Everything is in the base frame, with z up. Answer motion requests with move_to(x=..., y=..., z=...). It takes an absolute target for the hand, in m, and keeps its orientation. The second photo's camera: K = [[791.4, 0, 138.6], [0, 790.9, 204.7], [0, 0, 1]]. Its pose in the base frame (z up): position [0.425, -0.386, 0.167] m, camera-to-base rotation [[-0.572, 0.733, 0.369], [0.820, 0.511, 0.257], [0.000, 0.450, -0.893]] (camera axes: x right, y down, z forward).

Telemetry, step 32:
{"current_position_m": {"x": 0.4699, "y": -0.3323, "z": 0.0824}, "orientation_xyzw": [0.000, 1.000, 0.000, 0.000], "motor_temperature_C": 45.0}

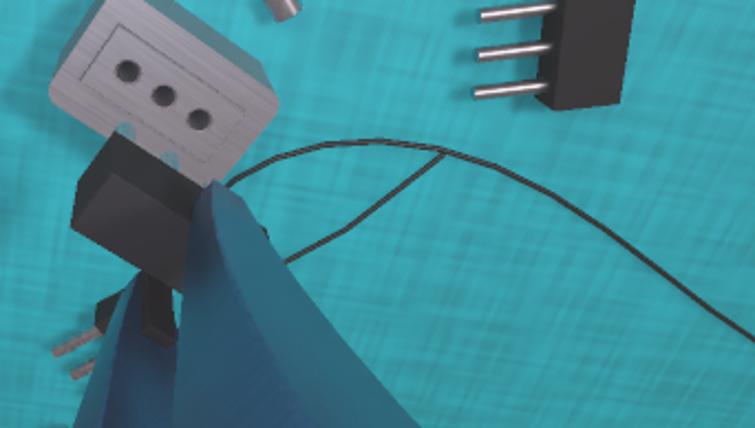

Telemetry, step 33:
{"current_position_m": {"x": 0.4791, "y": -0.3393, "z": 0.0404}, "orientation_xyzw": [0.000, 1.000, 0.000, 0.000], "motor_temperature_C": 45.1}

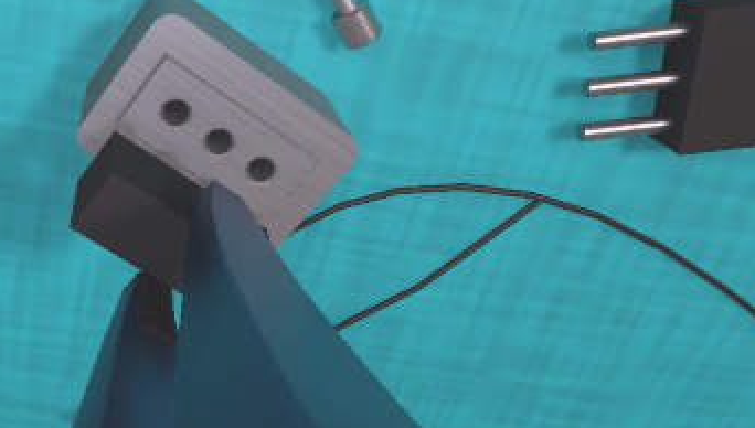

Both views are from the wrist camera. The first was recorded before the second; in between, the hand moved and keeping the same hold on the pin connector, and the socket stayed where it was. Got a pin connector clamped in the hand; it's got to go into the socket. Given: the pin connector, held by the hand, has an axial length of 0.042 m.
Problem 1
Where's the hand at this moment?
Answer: {"x": 0.4791, "y": -0.3393, "z": 0.0404}
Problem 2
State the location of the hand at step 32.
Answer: {"x": 0.4699, "y": -0.3323, "z": 0.0824}
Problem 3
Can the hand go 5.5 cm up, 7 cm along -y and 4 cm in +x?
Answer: move_to(x=0.5191, y=-0.4093, z=0.0954)
